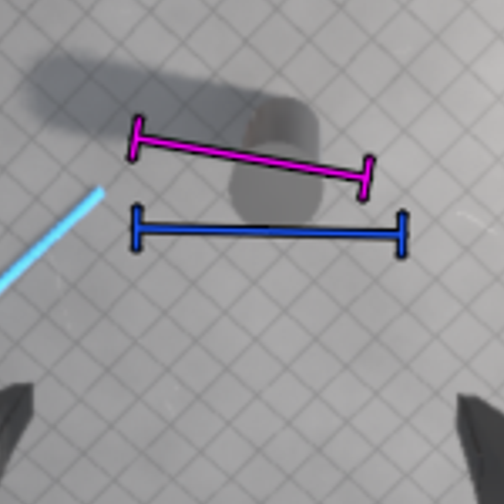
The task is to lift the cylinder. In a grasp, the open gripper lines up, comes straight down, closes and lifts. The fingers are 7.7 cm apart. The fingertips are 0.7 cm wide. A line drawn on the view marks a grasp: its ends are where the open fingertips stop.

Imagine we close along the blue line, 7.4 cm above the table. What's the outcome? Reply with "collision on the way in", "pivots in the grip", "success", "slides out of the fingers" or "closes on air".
slides out of the fingers
